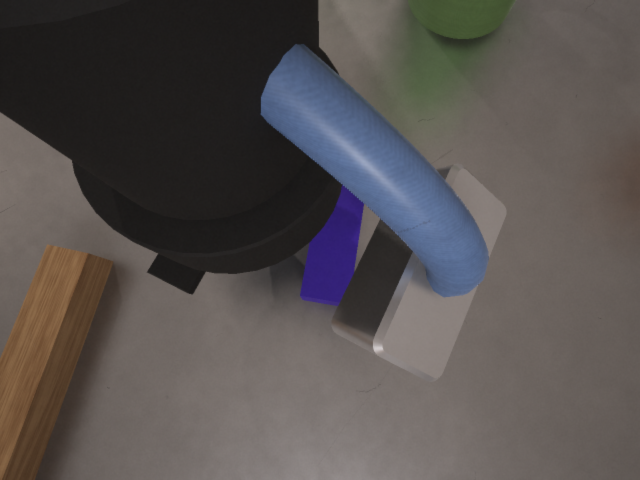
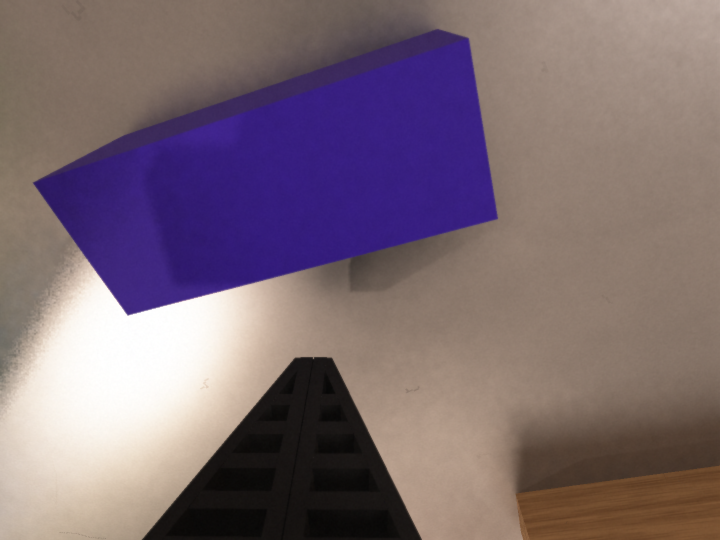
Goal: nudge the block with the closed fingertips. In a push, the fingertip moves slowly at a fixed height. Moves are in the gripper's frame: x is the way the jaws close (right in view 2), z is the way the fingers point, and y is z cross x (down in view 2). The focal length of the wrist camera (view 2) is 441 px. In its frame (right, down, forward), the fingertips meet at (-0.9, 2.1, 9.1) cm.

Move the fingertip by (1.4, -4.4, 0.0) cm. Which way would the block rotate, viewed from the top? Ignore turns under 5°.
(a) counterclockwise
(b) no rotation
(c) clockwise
a

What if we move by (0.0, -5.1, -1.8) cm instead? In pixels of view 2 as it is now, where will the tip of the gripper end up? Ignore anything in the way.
(268, 147)

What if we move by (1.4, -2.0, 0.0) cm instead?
(385, 288)

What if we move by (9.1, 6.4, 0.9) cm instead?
(638, 509)
